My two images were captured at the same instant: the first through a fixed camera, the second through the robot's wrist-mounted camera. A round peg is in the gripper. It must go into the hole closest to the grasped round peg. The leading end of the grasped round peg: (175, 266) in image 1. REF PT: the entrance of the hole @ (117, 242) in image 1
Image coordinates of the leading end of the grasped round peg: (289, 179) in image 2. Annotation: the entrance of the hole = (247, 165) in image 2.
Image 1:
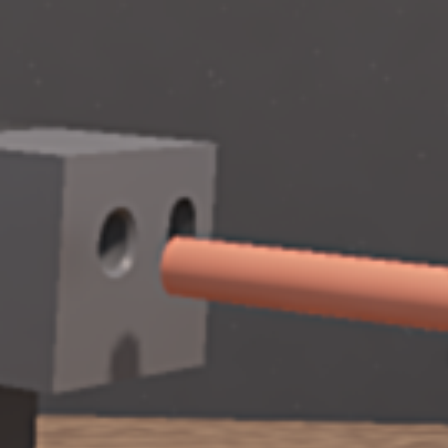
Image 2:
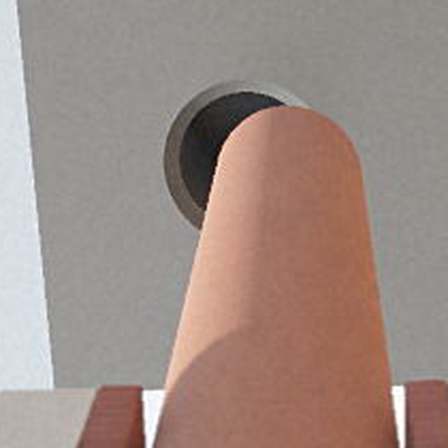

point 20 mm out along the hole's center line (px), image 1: (194, 251)
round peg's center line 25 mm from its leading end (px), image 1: (276, 279)
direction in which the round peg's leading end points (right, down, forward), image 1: [-0.77, -0.11, 0.63]
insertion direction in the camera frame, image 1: [-0.74, -0.11, 0.67]
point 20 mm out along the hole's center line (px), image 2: (240, 223)
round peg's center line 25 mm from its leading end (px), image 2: (286, 251)
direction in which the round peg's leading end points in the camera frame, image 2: [-0.03, -0.42, 0.91]
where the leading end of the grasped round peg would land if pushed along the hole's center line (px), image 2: (290, 142)
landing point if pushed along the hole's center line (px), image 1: (122, 260)
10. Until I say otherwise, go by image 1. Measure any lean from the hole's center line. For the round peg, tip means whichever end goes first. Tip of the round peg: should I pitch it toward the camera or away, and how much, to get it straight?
Away, 3°
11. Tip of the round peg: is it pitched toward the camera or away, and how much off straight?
Toward, 3°
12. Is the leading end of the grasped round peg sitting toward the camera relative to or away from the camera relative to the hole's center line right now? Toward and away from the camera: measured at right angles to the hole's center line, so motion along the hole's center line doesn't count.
away
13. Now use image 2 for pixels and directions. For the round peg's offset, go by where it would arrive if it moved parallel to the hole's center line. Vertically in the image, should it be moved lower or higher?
Lower
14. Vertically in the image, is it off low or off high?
High
